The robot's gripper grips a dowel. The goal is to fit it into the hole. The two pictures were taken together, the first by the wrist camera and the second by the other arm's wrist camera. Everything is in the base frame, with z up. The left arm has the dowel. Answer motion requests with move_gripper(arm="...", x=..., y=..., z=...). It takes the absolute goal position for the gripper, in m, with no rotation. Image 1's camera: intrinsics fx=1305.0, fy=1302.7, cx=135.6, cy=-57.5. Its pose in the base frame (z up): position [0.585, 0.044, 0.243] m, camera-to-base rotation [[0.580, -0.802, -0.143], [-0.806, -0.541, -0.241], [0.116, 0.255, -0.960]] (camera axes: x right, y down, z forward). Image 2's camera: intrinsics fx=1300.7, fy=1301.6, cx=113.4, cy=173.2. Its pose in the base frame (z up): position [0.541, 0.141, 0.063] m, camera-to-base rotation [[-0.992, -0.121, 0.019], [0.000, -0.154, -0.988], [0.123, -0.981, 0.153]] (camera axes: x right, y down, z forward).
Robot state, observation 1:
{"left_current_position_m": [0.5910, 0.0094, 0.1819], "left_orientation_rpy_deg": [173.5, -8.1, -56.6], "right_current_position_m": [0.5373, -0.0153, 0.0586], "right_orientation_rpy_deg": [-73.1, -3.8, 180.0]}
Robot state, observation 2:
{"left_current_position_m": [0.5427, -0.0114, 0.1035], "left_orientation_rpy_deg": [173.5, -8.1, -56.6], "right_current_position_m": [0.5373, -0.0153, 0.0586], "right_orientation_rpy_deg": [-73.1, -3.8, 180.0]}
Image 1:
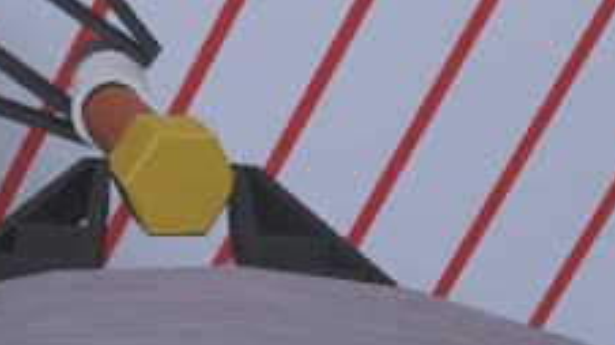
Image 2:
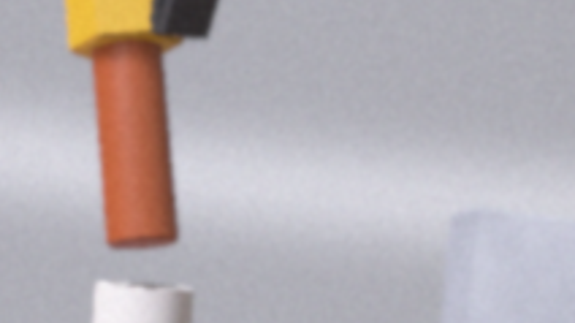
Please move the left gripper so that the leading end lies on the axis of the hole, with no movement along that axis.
move_gripper(arm="left", x=0.5422, y=-0.0118, z=0.1036)
